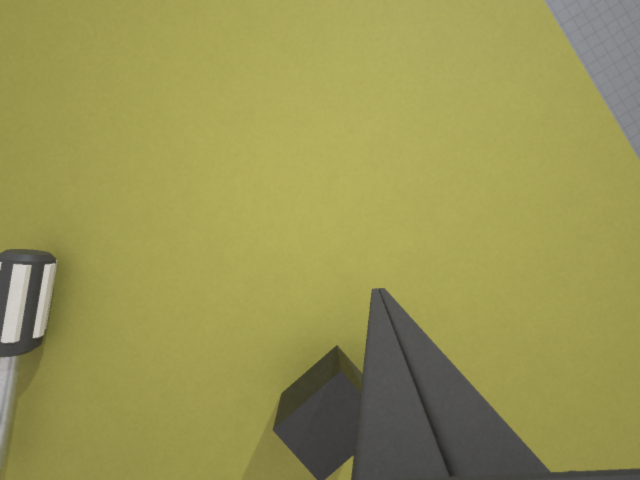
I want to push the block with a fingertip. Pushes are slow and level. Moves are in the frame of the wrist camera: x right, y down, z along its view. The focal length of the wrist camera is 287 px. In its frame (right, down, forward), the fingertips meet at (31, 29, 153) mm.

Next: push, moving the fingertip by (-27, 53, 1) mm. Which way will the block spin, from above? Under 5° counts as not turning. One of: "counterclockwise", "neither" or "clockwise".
counterclockwise

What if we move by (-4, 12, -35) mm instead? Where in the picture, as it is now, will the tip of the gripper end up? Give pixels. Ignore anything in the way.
(385, 338)
